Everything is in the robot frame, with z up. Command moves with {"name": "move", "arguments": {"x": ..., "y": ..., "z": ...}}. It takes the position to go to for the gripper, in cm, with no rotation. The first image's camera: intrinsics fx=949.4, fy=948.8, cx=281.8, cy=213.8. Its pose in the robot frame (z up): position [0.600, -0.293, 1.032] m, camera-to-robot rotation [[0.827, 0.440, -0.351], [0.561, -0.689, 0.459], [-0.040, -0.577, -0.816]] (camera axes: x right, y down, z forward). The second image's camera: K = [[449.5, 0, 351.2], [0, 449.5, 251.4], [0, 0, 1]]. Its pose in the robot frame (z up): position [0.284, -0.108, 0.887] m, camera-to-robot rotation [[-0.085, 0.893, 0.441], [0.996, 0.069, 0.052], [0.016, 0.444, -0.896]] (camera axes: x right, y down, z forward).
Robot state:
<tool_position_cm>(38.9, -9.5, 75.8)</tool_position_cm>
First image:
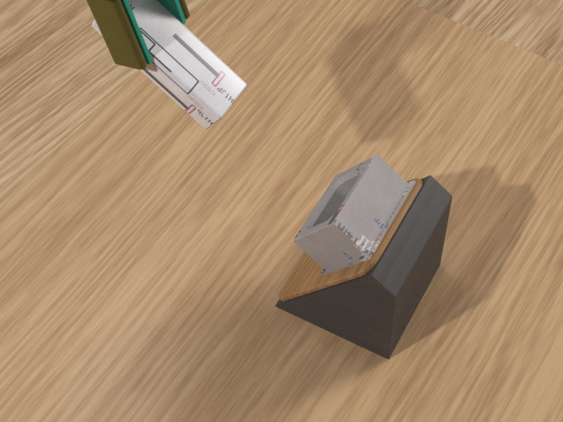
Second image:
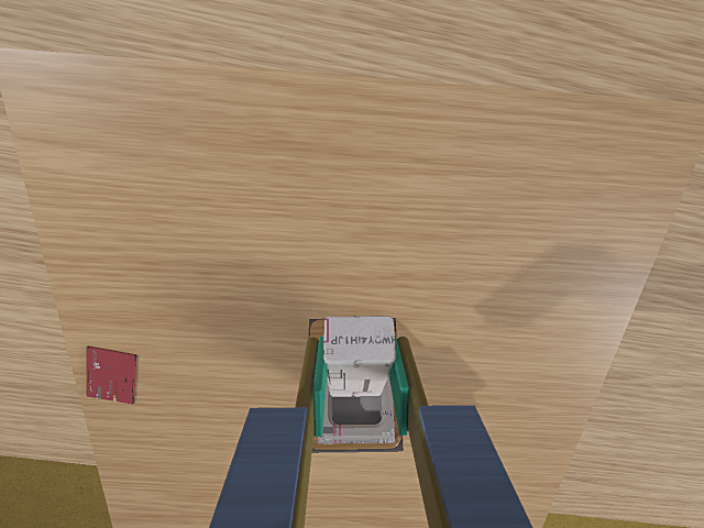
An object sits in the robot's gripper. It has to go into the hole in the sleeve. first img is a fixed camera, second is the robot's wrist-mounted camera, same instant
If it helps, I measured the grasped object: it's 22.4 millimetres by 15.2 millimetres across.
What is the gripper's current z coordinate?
75.8

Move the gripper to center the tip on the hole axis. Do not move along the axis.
{"name": "move", "arguments": {"x": 39.0, "y": -9.3, "z": 76.0}}

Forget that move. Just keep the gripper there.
{"name": "move", "arguments": {"x": 38.9, "y": -9.5, "z": 75.8}}
